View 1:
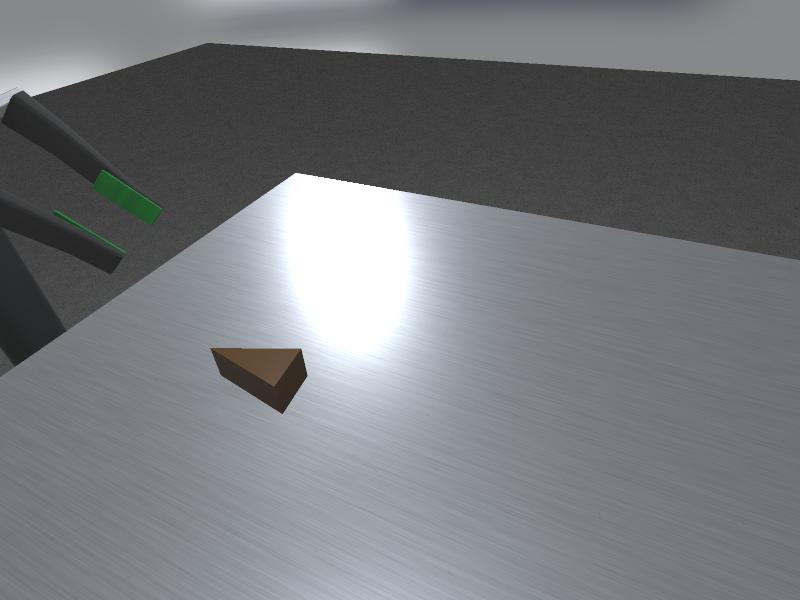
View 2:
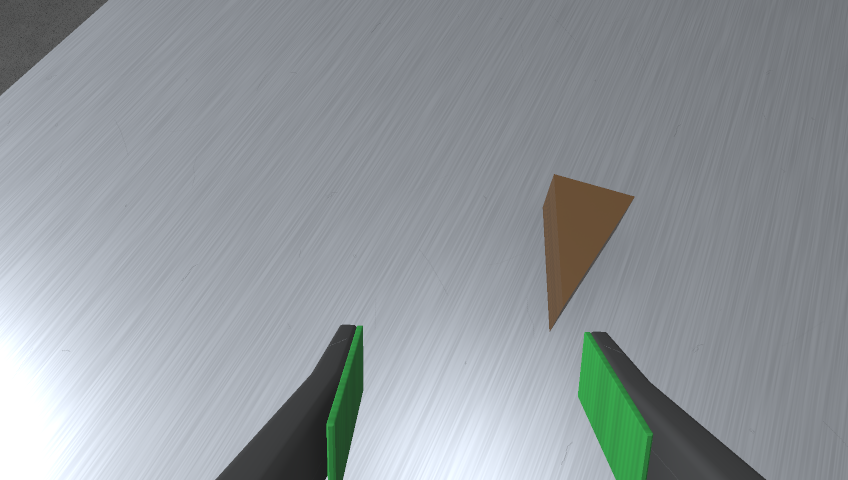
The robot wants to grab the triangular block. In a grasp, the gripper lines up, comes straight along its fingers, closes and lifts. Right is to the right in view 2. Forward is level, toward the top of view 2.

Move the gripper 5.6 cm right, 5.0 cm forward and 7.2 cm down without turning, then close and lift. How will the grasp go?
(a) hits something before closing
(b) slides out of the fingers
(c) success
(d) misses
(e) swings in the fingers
c
